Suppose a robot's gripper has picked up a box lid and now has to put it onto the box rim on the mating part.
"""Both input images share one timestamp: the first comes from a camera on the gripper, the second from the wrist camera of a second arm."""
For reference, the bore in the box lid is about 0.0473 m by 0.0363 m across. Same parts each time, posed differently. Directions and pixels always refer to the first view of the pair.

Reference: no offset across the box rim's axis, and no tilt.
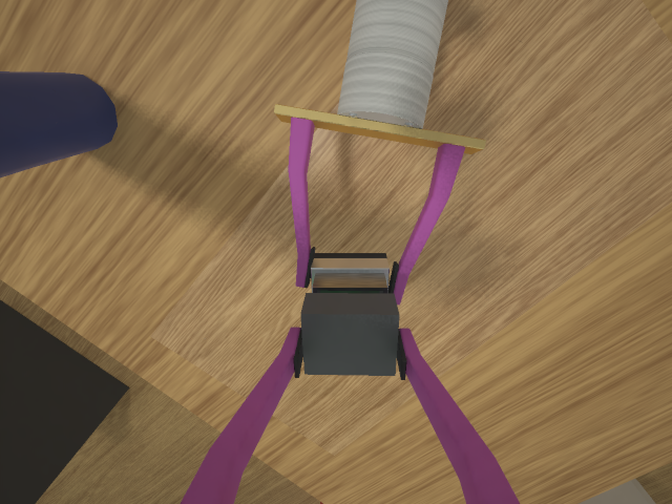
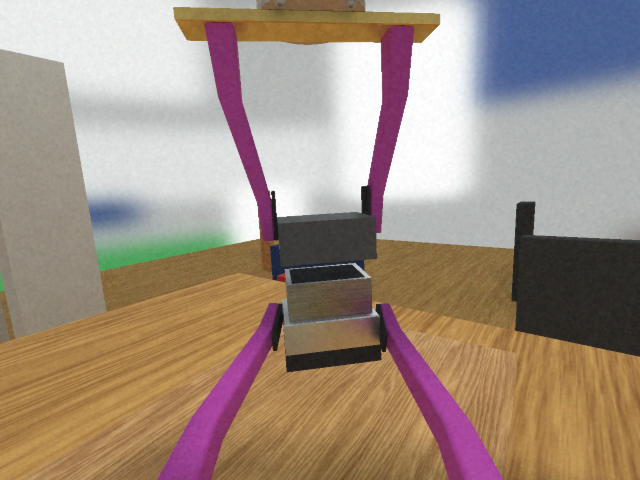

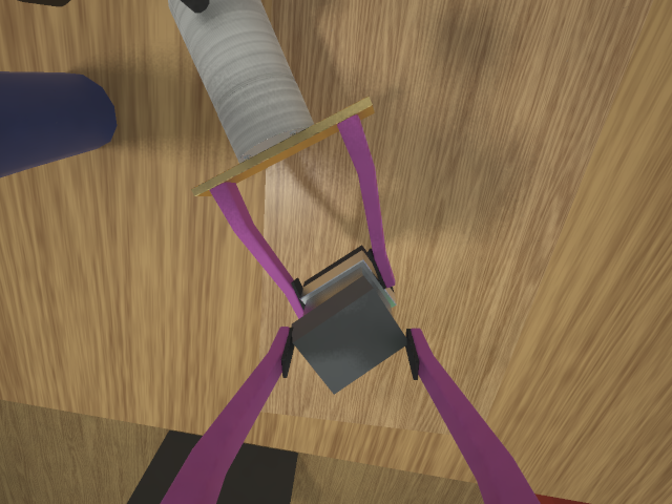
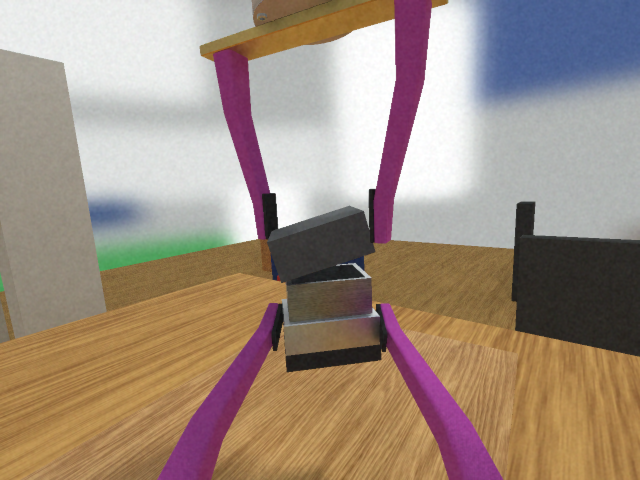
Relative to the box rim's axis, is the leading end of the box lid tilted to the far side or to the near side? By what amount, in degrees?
Far side, 9°

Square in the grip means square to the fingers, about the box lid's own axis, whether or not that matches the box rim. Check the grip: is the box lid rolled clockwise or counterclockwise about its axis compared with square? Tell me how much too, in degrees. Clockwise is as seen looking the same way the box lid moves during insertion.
Counterclockwise, 32°

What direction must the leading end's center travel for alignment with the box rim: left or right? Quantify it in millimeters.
Right, 2 mm

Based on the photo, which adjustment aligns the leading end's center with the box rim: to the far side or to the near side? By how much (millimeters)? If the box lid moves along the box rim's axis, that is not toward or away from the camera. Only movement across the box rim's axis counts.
Far side, 3 mm
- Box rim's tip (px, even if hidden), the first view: (348, 319)
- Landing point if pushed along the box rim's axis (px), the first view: (345, 315)
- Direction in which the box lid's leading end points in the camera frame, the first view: [-0.17, -0.23, 0.96]
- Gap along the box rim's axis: 10 mm
